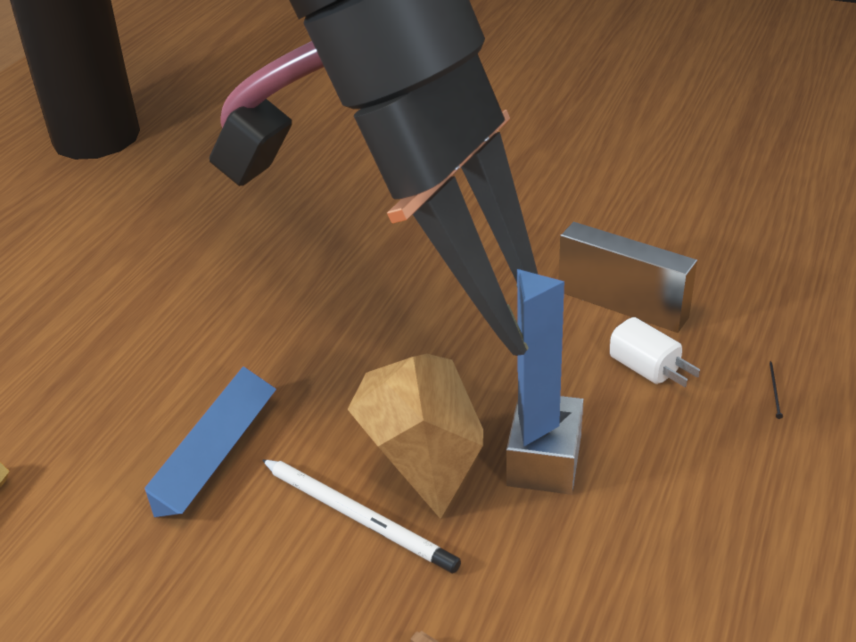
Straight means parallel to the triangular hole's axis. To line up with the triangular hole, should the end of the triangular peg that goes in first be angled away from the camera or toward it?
toward

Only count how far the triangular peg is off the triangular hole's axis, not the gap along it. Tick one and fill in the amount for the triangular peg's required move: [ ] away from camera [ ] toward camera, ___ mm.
Away from camera, 11.6 mm

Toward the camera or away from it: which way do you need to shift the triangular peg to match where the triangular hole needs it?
Away

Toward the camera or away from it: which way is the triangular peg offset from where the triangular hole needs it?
Toward

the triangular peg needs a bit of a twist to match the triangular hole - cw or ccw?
ccw

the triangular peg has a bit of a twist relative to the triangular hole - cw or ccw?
cw

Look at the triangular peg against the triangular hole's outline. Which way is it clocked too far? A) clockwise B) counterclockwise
A

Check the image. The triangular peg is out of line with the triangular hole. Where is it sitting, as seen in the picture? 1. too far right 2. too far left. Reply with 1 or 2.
2
